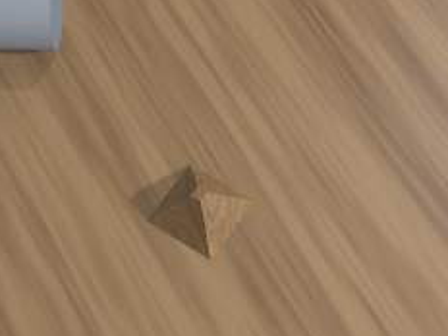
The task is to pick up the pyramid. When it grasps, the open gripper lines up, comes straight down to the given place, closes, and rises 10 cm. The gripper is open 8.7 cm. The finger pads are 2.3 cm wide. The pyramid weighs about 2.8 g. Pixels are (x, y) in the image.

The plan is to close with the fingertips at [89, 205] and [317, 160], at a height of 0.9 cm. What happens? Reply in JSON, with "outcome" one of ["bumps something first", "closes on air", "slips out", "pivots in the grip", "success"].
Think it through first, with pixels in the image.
Way in: clear.
The fingers overlap it by 0.5 cm from their tips.
They meet a corner or a slope.
That's too steep for friction to hold.
Answer: {"outcome": "slips out"}
